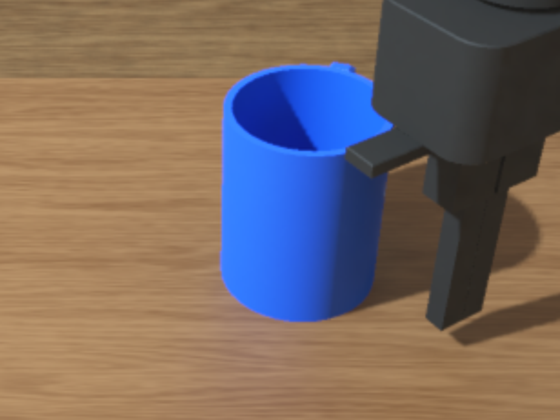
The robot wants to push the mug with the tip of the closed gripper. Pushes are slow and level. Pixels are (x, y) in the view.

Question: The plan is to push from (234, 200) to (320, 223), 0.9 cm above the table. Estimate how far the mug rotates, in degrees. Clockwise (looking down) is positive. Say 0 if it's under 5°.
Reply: 19
